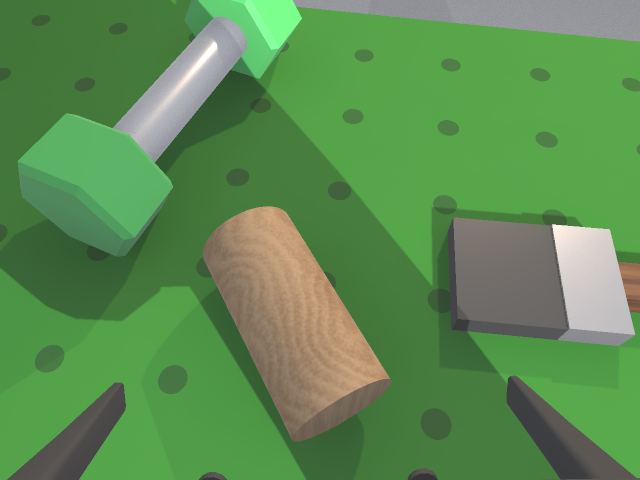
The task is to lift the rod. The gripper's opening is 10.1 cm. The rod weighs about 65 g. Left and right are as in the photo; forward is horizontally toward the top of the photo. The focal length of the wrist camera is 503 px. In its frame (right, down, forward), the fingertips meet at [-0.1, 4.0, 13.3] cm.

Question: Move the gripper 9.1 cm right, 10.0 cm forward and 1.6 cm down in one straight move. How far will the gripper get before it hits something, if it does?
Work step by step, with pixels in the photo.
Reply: Path of the gripper's tip: [316, 392] to [546, 149]
Height above the table: 7.2 cm to 5.5 cm
Nothing is in the way.
Answer: All the way
